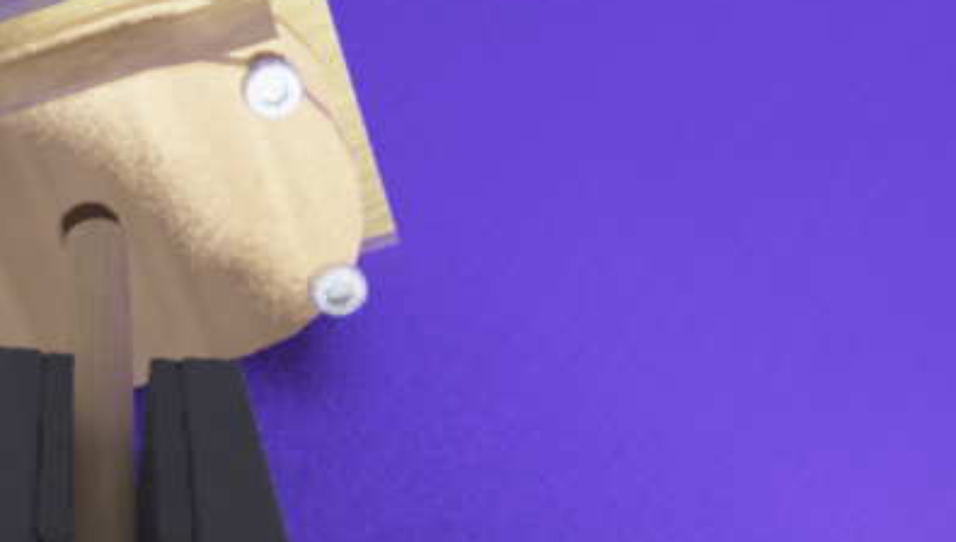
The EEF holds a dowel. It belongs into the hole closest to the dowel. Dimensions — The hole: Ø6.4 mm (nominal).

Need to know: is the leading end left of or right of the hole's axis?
right

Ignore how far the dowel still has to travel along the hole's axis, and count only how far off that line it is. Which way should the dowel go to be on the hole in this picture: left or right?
left

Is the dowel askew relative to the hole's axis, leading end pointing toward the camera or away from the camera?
toward

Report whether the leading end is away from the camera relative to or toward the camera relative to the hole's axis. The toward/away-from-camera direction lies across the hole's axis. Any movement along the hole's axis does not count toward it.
toward
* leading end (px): (97, 234)
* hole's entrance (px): (90, 231)
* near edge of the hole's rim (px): (90, 204)
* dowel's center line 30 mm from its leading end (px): (100, 489)
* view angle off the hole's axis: 28°
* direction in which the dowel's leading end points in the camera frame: [-0.01, -0.70, 0.71]
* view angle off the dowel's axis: 46°
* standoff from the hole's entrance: 10 mm
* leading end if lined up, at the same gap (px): (90, 282)
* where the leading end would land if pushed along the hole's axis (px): (97, 186)
